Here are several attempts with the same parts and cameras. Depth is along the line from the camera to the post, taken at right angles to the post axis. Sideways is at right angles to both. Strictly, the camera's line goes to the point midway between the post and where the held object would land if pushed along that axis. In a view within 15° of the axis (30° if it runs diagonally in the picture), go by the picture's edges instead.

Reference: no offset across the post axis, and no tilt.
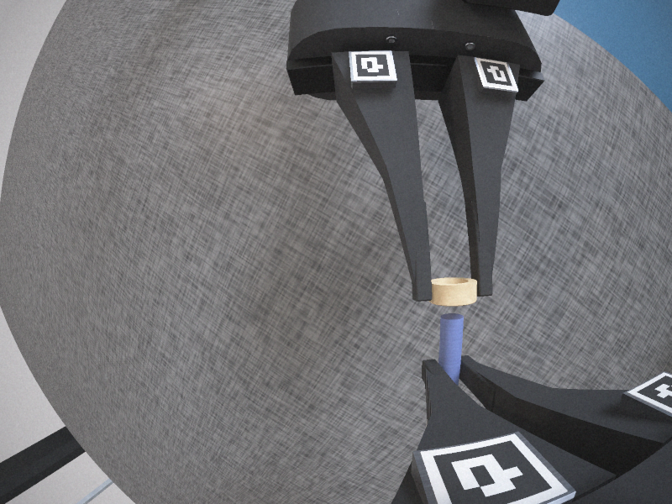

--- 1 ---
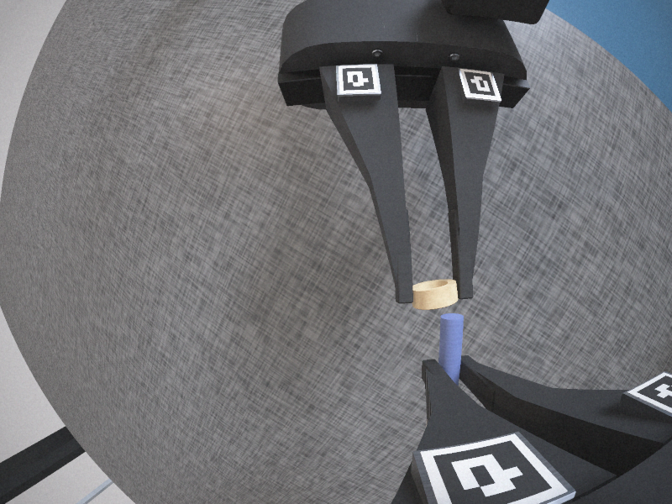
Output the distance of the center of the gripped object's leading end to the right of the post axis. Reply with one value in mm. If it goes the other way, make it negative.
-6.8

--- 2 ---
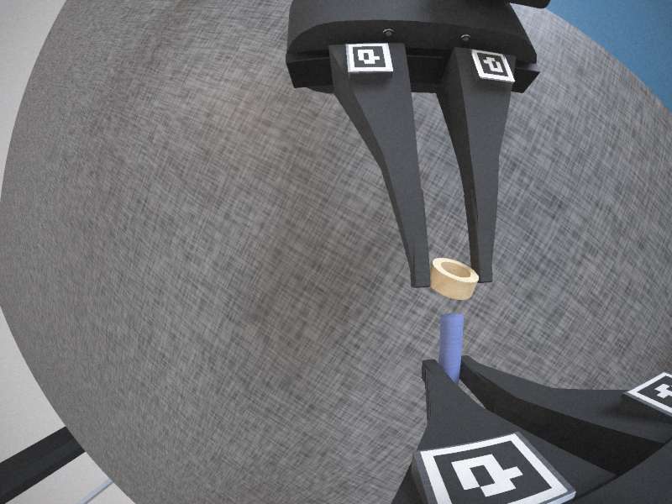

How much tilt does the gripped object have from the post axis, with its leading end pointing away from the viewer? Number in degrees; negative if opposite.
+15

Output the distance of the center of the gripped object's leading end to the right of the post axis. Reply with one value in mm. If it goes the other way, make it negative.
-1.3

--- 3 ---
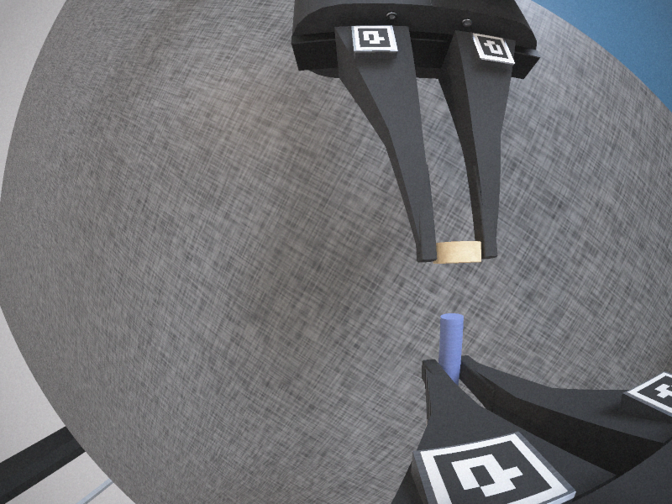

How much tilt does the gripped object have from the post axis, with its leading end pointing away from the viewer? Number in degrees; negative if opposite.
-5

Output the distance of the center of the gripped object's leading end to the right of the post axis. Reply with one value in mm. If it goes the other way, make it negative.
+1.8

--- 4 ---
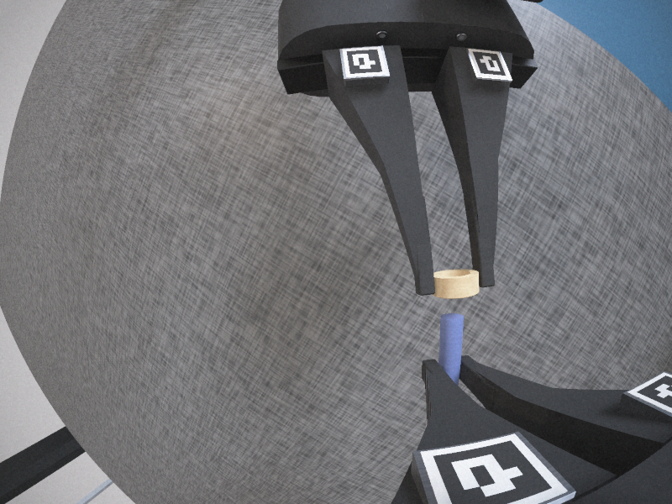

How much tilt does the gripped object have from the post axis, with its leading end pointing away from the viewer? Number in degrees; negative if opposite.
+3

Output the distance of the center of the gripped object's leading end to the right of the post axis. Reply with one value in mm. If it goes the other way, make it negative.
+1.1

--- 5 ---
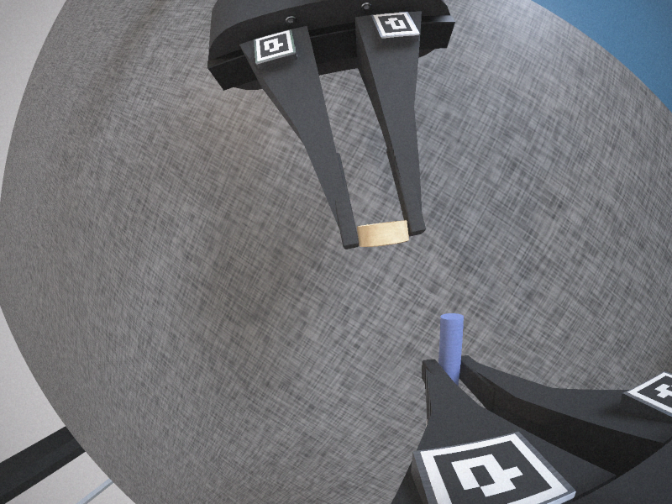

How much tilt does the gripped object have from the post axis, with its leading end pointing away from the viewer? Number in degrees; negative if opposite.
+4

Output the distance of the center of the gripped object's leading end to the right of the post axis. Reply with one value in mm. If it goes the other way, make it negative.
-25.6
